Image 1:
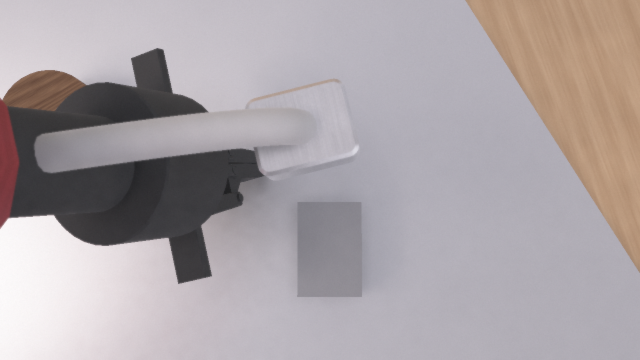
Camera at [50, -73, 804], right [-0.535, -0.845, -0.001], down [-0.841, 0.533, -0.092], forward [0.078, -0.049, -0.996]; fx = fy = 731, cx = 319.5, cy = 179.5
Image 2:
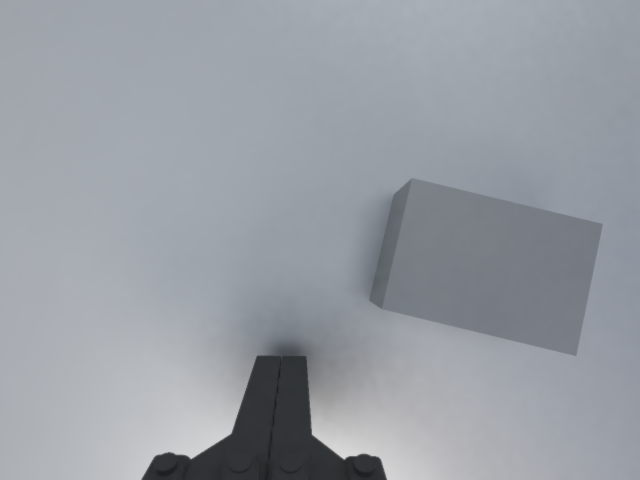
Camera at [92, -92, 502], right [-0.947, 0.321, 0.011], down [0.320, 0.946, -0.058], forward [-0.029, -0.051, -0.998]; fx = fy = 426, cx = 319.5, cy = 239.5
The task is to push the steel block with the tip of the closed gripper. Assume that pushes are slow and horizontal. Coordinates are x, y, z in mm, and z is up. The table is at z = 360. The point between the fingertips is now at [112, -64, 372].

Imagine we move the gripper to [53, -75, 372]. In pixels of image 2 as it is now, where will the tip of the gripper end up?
[454, 276]

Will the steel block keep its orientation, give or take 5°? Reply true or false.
false

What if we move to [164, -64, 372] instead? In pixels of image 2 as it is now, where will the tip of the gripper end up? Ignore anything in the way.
[114, 435]

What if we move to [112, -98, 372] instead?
[245, 267]
